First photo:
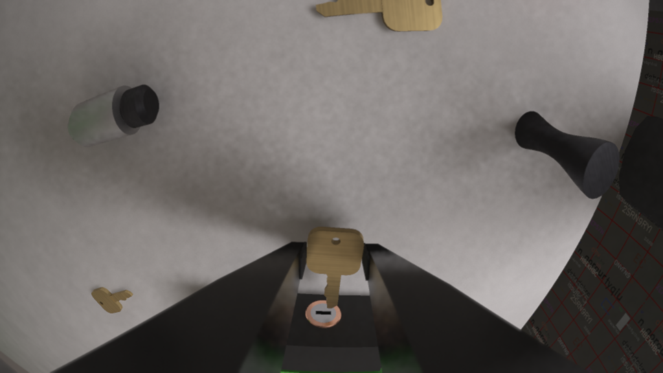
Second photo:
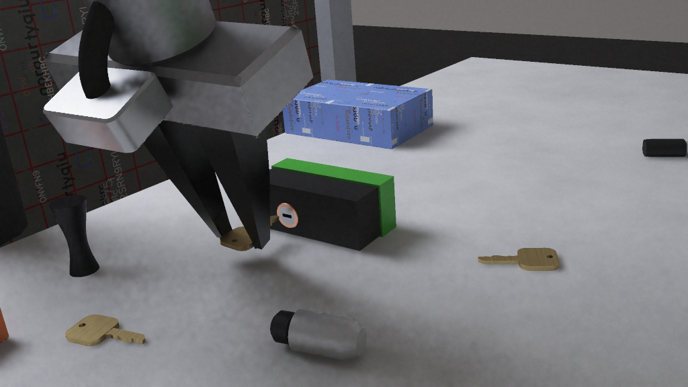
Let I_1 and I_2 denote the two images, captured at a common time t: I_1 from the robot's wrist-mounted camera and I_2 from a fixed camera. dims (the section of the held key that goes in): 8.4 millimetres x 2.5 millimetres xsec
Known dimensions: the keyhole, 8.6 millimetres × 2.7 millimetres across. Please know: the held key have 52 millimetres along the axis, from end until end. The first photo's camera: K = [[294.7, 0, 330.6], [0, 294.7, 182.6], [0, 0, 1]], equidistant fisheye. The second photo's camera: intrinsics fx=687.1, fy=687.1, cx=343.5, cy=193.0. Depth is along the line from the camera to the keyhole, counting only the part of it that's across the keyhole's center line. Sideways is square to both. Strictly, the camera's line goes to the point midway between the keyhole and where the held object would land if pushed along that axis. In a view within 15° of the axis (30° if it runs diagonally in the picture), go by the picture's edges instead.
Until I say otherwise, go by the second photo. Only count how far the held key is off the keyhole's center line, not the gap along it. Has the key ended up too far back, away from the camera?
Yes

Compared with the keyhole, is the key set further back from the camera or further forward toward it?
Further back

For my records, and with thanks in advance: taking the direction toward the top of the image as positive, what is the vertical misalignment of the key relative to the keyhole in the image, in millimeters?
+2.7 mm

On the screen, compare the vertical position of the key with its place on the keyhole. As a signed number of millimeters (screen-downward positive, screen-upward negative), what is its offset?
-2.7 mm
